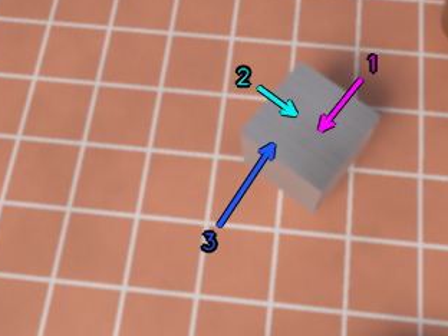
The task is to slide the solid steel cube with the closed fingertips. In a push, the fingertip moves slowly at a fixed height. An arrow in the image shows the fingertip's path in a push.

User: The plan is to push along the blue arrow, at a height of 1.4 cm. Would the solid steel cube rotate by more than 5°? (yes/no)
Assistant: yes

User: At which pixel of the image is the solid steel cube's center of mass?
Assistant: (307, 140)

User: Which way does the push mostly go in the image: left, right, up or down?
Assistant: up

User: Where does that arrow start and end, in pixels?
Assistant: From (219, 225) to (272, 145)
